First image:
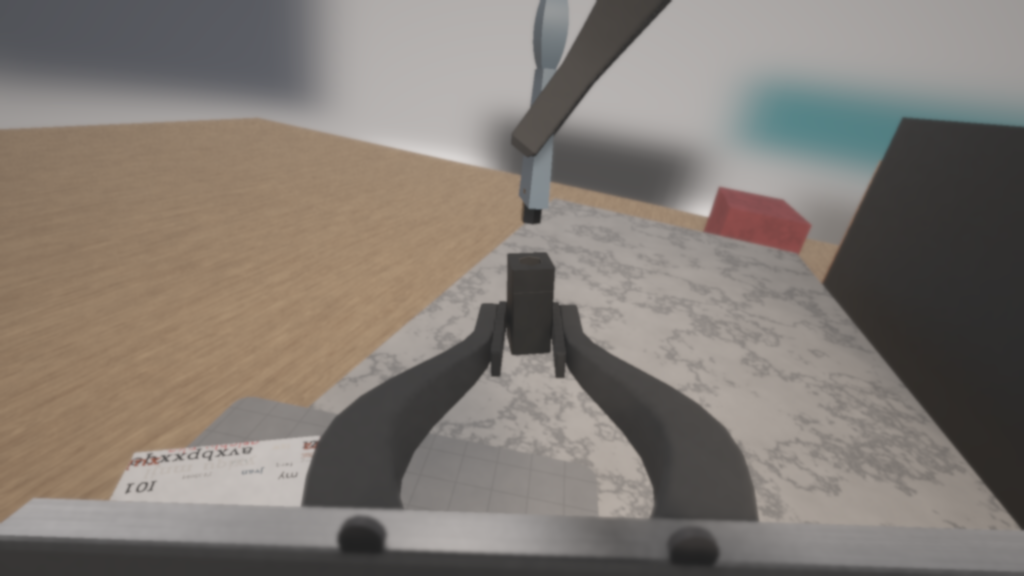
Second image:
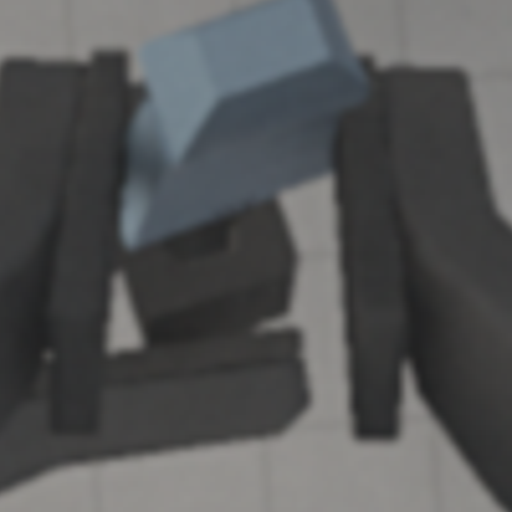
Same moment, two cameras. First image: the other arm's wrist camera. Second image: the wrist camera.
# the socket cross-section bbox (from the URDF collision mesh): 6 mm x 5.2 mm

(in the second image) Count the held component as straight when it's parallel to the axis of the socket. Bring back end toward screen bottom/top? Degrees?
Toward screen top, 3.7°
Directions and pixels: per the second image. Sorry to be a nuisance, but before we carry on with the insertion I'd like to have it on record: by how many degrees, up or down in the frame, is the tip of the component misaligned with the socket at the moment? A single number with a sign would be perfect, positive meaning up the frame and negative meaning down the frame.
+3.7°
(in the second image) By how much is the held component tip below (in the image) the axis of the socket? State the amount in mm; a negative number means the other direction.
-0.4
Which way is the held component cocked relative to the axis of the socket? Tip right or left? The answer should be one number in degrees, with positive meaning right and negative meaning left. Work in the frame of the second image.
-2.5
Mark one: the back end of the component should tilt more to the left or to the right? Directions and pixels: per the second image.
left
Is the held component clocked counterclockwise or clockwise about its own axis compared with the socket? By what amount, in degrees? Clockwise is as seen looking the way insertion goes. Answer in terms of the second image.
Counterclockwise, 2.0°
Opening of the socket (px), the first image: (530,260)
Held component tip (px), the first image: (530,222)
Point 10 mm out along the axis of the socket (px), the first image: (531,221)
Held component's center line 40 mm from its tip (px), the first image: (549,35)
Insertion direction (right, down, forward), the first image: [-0.01, 0.90, 0.43]
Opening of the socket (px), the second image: (195,218)
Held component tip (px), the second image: (216,185)
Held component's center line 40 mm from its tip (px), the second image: (251,78)
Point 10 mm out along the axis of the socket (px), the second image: (192,190)
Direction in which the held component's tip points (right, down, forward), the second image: [-0.04, 0.20, 0.98]
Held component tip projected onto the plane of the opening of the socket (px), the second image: (217,211)
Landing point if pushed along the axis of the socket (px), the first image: (529,258)
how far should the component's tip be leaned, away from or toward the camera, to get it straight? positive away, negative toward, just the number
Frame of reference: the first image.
+2.0°
